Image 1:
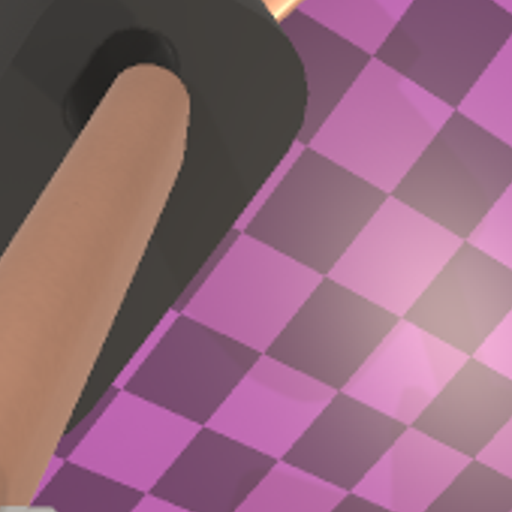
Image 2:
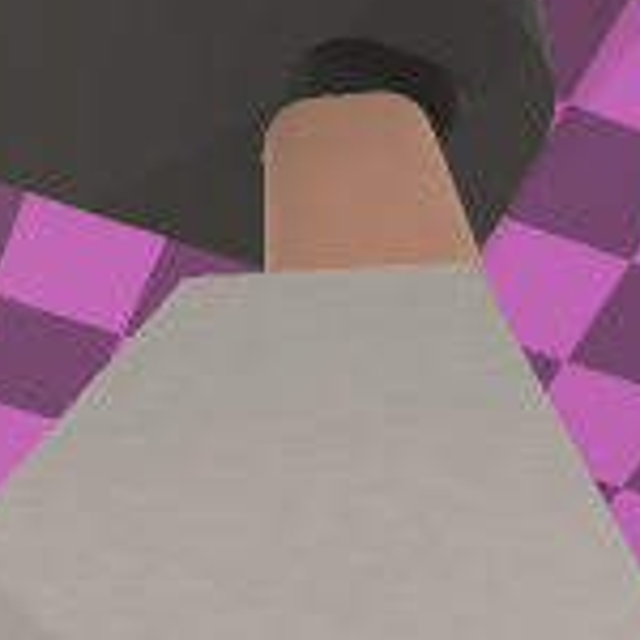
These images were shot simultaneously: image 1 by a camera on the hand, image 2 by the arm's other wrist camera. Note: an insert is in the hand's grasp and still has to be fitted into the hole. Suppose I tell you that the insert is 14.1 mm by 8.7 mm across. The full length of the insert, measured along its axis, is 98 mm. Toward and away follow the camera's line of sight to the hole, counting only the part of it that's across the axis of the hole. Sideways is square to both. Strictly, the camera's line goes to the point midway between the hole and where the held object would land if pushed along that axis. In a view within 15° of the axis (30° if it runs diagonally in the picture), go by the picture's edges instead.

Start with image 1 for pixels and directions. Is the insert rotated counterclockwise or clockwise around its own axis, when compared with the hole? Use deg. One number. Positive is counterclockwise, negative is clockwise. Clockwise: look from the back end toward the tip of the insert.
27
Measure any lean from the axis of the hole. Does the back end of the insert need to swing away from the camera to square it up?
Yes
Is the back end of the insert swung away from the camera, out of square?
No
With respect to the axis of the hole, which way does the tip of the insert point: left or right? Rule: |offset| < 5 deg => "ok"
Right
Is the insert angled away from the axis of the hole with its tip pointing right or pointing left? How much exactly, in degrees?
17 deg right
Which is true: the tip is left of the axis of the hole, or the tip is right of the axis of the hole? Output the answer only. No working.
Right
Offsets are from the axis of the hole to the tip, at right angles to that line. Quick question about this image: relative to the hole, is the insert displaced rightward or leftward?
It's displaced rightward.
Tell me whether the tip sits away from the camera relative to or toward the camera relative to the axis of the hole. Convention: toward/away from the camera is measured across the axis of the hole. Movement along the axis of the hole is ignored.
Away
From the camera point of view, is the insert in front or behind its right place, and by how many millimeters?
Behind, 3.5 mm
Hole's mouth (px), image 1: (120, 89)
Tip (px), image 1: (146, 126)
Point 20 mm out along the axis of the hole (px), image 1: (155, 178)
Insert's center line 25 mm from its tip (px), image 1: (96, 221)
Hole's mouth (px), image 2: (379, 96)
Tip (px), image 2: (348, 146)
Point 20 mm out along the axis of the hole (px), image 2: (382, 247)
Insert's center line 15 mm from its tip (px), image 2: (358, 195)
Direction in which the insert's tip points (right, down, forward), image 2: [-0.05, -0.27, 0.96]
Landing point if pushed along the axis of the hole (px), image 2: (348, 122)
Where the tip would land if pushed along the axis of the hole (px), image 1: (140, 112)
